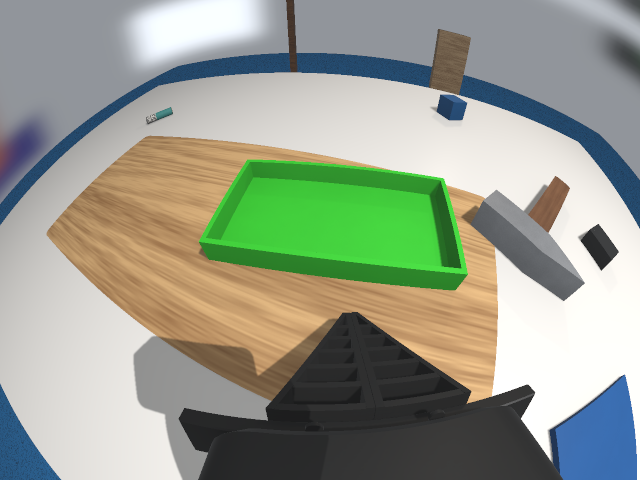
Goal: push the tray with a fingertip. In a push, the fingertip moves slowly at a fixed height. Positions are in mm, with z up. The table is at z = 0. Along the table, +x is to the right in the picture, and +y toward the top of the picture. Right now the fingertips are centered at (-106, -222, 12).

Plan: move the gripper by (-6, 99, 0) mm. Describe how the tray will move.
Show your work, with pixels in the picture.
The push goes from (349, 324) to (333, 199).
In the picture, it goes mostly up.
The center of mass is at (337, 217). Projected to the push's height, it's at (337, 211).
The push's line passes through the center of mass.
Pushing up, through the center of mass, slides it with almost no turn.
Answer: It slides along with almost no turn.

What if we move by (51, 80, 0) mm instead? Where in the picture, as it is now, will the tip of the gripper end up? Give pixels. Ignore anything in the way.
(410, 216)

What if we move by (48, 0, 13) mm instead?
(441, 309)
